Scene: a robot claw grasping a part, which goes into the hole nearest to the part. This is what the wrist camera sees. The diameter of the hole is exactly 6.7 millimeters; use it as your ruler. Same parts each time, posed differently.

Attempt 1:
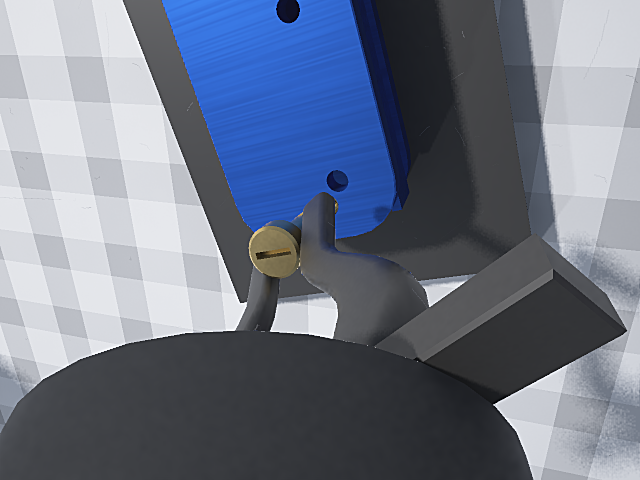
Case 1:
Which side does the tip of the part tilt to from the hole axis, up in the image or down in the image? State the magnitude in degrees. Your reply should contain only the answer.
down, 6°
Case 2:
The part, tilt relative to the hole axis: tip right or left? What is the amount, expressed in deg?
right, 1°
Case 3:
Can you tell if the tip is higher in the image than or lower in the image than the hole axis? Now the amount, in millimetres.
lower, 2 mm
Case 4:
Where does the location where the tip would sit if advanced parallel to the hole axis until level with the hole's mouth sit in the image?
(343, 187)

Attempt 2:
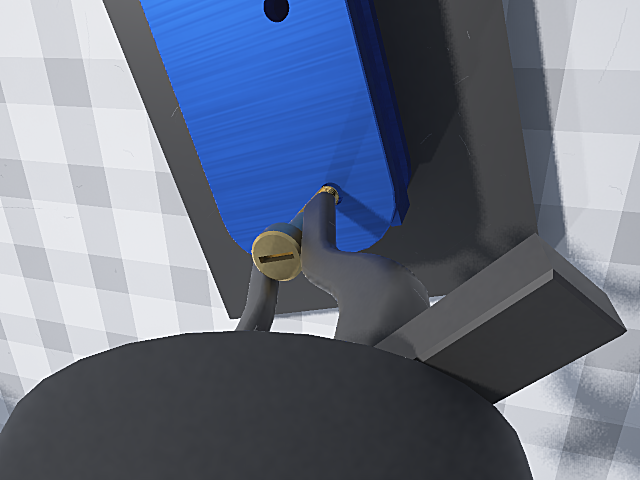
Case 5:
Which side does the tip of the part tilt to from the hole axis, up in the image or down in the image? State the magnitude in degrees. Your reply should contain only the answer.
0°
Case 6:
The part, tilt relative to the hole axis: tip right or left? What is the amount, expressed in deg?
0°
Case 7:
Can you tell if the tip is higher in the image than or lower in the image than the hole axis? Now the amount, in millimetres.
0 mm
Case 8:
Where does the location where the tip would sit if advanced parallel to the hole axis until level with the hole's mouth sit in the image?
(330, 193)

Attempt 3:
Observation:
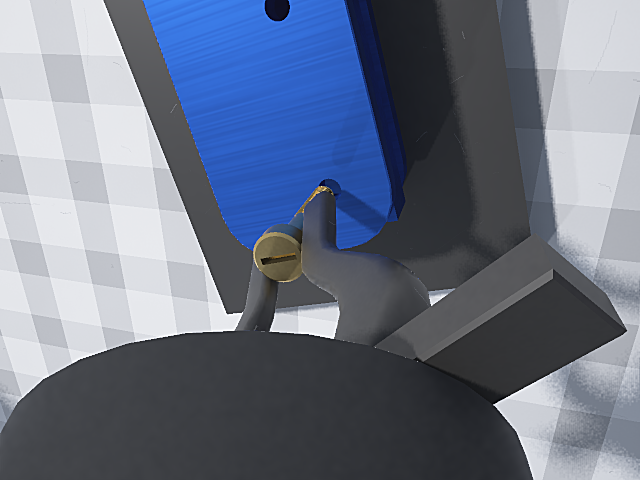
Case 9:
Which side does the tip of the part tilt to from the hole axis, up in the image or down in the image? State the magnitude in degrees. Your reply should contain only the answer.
0°
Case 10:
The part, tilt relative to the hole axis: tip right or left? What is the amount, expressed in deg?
left, 2°
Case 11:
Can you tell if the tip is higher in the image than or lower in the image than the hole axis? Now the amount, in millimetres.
0 mm
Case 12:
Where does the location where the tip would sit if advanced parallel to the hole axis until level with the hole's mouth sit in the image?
(328, 189)

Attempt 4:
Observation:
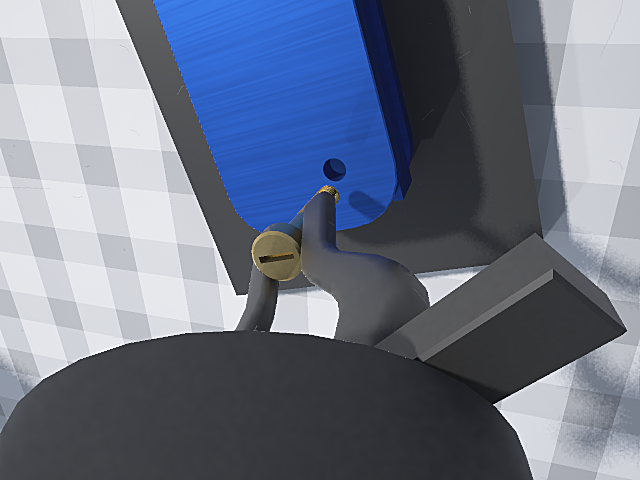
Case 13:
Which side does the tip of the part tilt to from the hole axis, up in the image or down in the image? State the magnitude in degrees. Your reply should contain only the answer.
down, 2°
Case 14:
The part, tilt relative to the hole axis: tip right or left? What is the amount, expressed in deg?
0°
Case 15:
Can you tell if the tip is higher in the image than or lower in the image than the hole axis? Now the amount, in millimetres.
lower, 5 mm
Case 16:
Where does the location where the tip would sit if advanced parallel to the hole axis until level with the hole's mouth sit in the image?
(337, 185)

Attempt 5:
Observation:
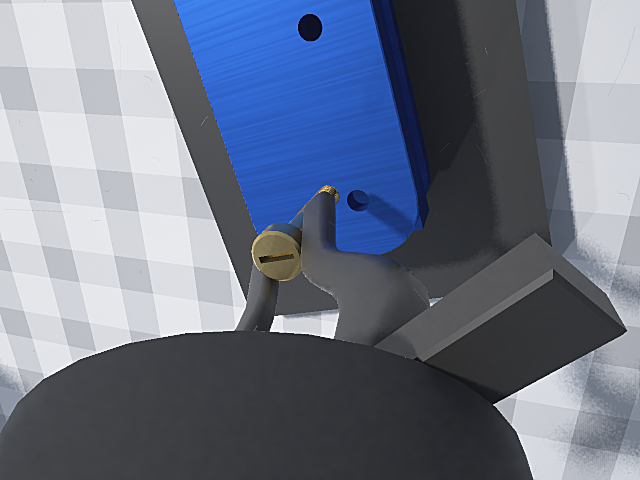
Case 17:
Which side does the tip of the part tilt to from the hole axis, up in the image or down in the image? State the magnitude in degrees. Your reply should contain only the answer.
0°
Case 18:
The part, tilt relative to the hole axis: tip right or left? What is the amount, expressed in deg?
0°
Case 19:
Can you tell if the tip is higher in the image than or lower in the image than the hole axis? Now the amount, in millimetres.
higher, 5 mm
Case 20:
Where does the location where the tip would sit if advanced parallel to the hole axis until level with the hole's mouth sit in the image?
(340, 181)

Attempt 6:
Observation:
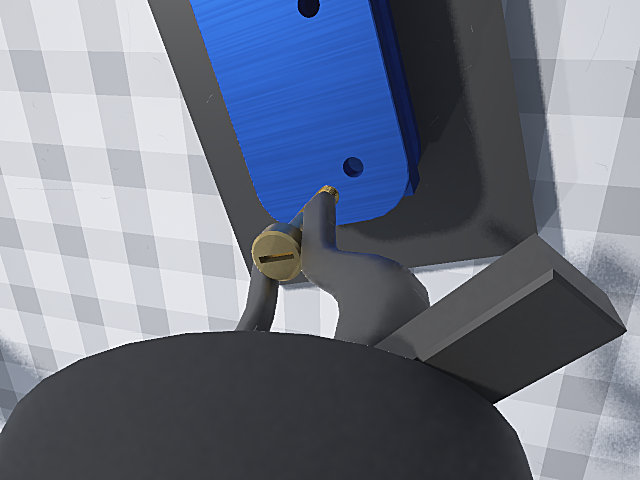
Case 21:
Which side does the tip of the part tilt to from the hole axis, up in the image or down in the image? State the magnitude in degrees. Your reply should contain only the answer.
0°
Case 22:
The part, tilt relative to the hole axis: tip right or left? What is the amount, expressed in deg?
0°
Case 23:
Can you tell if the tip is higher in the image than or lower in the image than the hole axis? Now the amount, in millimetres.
0 mm
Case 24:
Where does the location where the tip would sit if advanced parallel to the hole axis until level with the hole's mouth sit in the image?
(353, 167)

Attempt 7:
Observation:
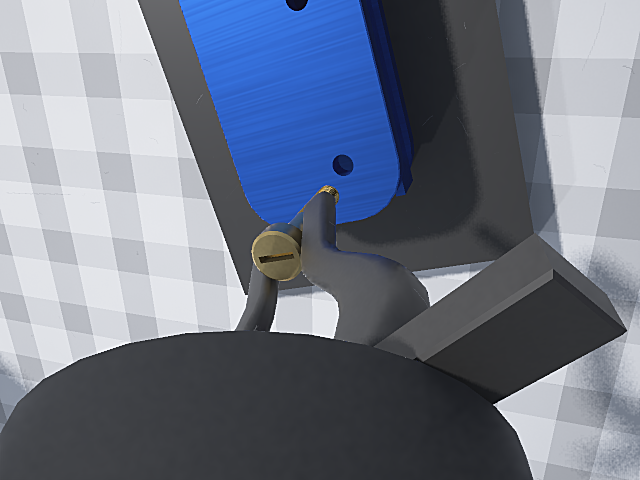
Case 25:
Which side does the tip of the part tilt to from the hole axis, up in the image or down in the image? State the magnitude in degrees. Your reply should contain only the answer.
up, 2°
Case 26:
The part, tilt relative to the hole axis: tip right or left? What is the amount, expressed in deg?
0°
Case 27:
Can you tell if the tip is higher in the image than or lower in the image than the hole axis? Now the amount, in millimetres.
lower, 3 mm
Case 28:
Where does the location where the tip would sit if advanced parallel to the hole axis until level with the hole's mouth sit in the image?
(349, 174)

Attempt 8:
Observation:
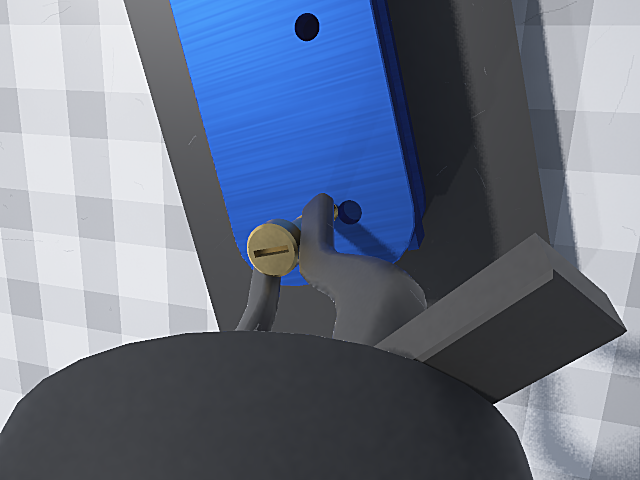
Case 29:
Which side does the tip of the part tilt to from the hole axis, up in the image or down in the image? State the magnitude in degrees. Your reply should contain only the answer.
up, 2°
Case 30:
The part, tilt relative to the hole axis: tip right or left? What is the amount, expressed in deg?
right, 2°
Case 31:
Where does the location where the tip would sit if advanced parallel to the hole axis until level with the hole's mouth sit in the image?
(328, 211)
